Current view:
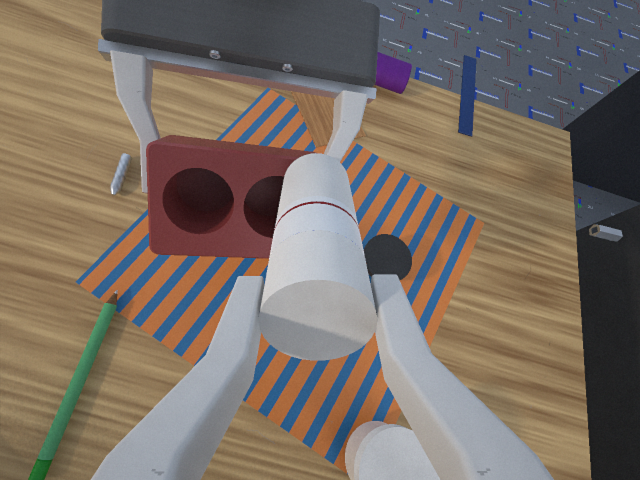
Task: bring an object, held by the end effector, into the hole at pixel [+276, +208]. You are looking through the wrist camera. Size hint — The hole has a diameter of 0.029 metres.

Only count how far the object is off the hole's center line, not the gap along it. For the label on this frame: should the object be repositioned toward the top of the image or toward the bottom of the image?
Bottom
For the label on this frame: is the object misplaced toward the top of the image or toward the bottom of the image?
Top
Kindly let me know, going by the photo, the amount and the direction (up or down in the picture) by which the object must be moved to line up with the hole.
Down, 11.1 mm
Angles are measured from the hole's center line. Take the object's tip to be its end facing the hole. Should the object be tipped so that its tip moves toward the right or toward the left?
Its tip should move toward the left.
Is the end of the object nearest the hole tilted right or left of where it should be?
right
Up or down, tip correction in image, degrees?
Down 13°
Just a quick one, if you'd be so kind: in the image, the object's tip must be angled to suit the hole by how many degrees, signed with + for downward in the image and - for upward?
+13°
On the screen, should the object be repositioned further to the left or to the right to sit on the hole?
It should be repositioned further to the left.
